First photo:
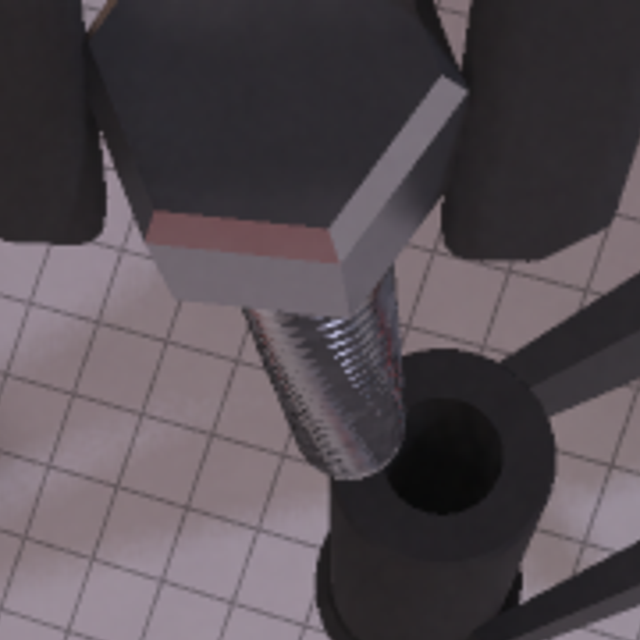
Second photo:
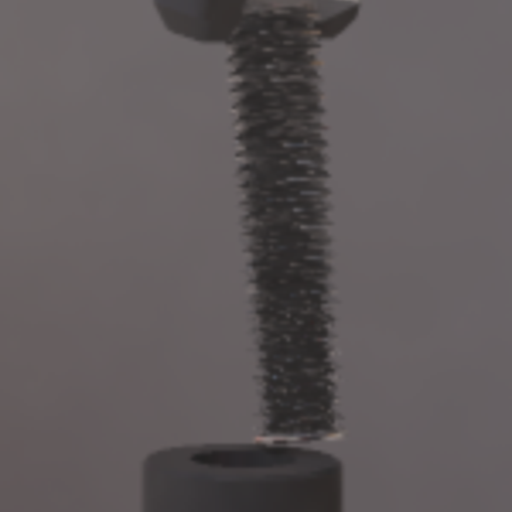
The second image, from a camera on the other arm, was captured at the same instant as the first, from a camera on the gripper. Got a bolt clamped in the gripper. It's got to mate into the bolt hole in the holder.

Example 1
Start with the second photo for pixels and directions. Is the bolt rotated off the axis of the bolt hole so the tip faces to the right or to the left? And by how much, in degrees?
Right, 5°

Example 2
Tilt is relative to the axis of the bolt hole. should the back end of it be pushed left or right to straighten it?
right

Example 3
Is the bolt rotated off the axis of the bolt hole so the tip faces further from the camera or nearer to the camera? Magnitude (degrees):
Nearer, 8°

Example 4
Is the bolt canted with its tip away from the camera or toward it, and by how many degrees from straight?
Tip toward the camera, 8°

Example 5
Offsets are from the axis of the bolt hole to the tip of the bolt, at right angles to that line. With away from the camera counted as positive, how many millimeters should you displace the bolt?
-5 mm

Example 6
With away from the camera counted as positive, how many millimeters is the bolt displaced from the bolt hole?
5 mm
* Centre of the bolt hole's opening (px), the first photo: (442,456)
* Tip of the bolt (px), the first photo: (350,423)
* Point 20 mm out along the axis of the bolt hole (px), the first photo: (474,289)
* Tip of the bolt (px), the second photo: (301,441)
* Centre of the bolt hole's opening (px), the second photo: (242,458)
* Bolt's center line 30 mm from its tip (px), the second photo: (275,68)
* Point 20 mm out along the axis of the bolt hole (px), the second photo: (246,202)
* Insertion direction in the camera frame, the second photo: [-0.02, 0.98, 0.19]
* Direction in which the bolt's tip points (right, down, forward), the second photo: [0.07, 1.00, 0.05]
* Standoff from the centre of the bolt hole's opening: 1 mm
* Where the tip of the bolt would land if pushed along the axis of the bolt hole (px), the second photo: (301,450)
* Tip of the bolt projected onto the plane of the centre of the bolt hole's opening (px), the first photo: (350,428)
